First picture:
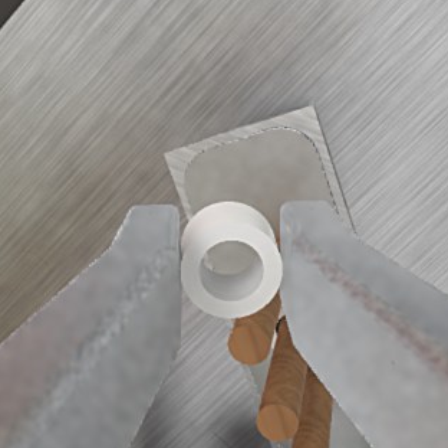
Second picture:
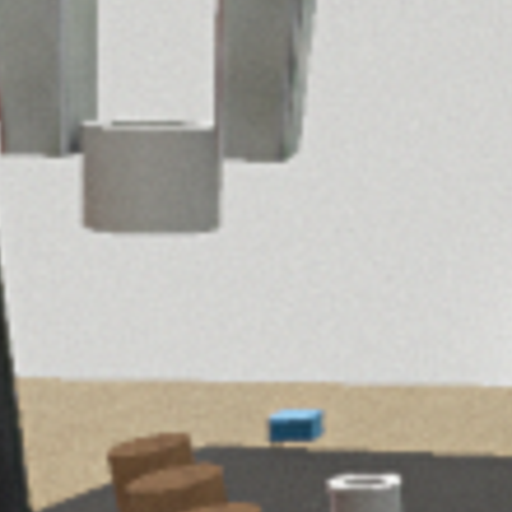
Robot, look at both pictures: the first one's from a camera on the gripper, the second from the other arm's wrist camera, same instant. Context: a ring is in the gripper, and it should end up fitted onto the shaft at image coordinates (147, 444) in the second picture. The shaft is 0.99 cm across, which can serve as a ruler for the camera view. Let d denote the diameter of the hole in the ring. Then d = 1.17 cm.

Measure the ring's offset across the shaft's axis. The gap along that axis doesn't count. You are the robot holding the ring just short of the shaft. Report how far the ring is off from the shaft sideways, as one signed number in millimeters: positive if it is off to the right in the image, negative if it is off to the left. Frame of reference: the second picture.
+5.8 mm
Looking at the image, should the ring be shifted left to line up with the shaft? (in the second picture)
Yes
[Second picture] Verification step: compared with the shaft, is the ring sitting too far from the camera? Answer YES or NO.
YES
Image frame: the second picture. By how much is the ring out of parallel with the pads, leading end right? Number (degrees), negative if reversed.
0
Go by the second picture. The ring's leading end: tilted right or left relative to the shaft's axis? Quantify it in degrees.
left, 11 deg
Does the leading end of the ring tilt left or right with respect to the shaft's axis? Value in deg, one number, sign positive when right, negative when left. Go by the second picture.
-11
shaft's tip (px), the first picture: [248, 345]
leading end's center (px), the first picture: [228, 246]
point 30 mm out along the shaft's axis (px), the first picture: [228, 411]
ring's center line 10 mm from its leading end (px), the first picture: [230, 264]
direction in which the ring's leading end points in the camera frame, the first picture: [-0.01, -0.30, 0.95]
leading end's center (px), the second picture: [151, 227]
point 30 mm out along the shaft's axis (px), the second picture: [93, 187]
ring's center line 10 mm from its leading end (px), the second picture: [151, 149]
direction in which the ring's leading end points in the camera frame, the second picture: [-0.01, 0.97, 0.25]
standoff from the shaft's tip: 22.1 mm
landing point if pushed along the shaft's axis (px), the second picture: [185, 390]
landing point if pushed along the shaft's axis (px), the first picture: [244, 214]
